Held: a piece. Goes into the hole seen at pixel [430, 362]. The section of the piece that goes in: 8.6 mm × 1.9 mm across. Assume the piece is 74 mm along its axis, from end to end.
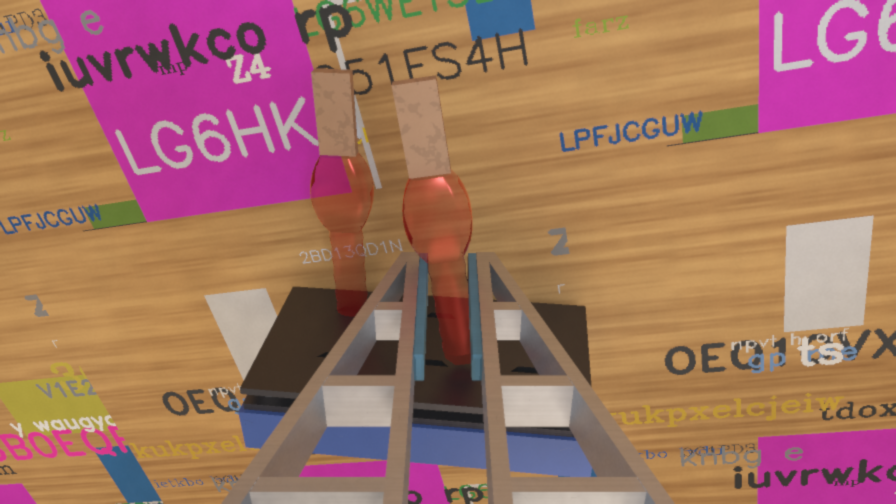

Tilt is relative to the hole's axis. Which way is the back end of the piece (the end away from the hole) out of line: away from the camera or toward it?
Away from the camera
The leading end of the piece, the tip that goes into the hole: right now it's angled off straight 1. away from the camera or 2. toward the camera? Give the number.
2
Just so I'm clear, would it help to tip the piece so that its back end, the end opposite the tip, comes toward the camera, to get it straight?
Yes
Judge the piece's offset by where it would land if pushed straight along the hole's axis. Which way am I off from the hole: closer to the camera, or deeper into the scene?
Closer to the camera.
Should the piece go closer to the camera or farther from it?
Farther
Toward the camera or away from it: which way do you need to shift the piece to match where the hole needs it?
Away
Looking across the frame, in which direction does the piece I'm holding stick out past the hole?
To the right.
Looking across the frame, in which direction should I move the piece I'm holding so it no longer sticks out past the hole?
To the left.
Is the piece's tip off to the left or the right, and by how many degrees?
The right, 8°
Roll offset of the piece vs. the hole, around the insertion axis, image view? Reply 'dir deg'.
ccw 7
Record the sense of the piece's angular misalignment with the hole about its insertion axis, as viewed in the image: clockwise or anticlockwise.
anticlockwise
